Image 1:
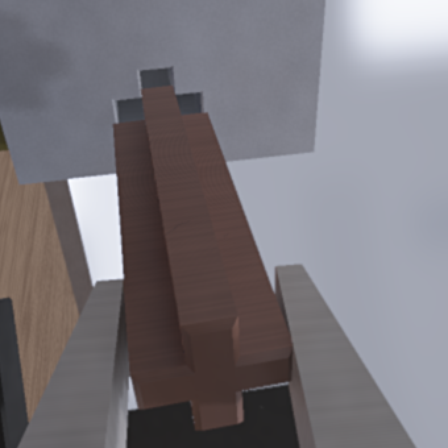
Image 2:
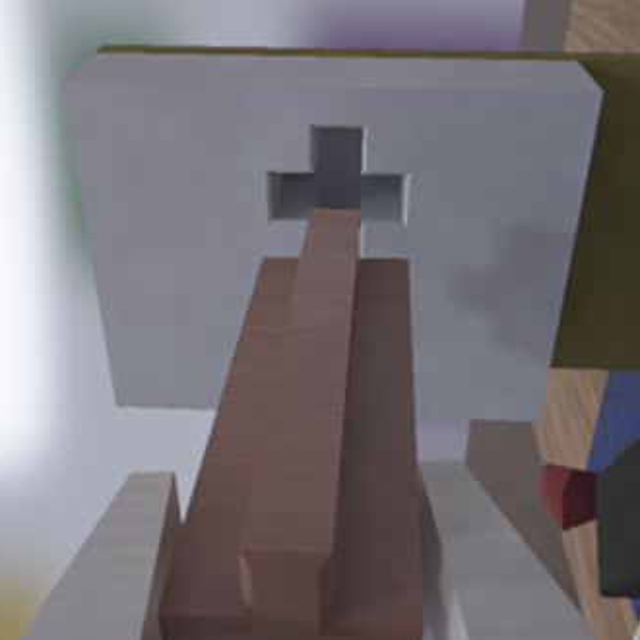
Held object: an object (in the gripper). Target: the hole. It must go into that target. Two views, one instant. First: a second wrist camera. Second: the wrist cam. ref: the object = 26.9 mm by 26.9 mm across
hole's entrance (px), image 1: (159, 111)
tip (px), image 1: (162, 130)
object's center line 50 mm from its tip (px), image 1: (183, 230)
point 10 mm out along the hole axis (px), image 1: (162, 124)
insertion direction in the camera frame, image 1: [-0.18, -0.61, 0.77]
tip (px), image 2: (335, 277)
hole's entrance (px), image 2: (337, 198)
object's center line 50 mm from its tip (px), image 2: (317, 423)
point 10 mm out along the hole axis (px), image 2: (335, 216)
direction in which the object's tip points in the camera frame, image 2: [0.06, -0.61, 0.79]
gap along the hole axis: 25.8 mm
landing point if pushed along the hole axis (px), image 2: (340, 227)
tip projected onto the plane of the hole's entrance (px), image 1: (155, 94)
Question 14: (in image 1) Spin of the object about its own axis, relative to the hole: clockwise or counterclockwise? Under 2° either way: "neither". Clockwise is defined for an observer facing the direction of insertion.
neither
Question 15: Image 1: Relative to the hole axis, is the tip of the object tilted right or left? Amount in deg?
left, 1°
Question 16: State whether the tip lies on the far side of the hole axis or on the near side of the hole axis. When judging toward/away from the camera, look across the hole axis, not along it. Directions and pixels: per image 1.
near side
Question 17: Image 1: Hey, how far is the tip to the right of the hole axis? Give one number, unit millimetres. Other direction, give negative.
-0.4
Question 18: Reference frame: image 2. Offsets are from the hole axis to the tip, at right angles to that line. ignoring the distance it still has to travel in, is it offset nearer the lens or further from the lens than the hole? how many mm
further from the lens, 5.9 mm
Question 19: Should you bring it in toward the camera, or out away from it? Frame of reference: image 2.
In toward the camera
